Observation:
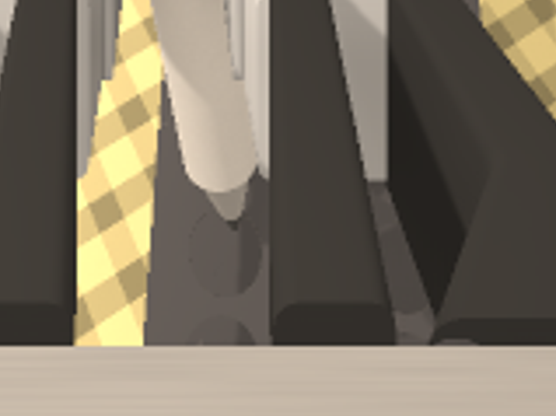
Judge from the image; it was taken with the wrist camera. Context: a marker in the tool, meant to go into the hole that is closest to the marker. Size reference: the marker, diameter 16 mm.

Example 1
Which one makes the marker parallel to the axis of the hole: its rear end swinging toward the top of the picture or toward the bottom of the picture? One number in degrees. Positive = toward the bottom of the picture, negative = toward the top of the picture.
32
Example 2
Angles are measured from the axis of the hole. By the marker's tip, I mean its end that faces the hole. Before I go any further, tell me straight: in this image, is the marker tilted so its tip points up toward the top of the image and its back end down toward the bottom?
No
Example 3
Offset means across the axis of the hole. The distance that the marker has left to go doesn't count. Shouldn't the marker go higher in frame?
No
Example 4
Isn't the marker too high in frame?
Yes
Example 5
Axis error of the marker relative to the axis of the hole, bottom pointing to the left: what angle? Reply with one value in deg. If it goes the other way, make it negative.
-6
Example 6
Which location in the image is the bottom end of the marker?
(234, 227)
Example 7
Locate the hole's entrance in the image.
(225, 251)
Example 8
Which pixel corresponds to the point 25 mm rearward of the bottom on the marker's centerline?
(219, 149)
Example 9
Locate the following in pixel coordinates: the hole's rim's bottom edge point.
(226, 297)
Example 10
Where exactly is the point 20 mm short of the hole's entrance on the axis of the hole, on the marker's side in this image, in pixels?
(224, 249)
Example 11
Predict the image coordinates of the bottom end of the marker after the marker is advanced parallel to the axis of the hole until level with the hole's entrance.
(234, 228)
